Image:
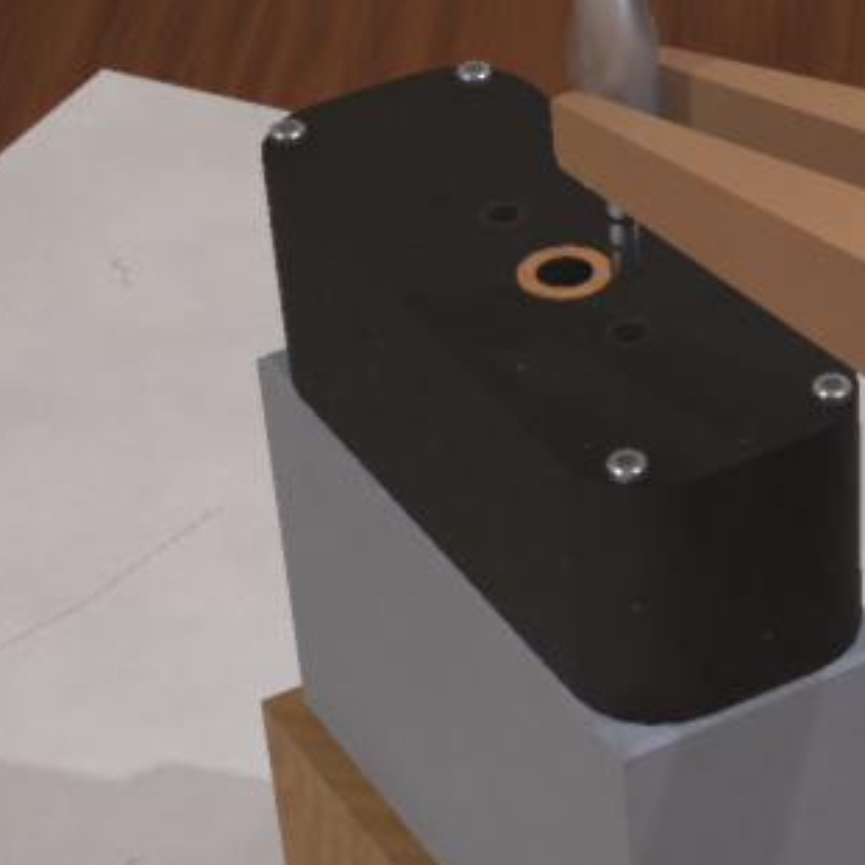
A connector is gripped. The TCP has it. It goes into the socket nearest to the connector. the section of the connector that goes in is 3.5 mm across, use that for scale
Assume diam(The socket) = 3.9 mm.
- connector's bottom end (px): (625,275)
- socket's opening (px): (629,333)
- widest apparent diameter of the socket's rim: 34 px
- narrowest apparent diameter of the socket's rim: 19 px
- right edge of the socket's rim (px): (646,332)
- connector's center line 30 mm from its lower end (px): (611,42)
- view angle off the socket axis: 56 degrees
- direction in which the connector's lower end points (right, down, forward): [0.02, 0.78, 0.63]
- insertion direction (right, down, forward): [0.02, 0.78, 0.63]
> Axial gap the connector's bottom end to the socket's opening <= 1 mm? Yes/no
no
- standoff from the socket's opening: 8 mm
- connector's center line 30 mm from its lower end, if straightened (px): (611,41)
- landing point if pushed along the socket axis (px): (629,333)
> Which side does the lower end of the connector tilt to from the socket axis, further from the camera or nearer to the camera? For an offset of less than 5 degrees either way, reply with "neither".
neither
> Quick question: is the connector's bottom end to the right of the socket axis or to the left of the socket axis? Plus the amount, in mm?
0 mm
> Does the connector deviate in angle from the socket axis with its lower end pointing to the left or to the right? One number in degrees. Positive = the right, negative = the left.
0
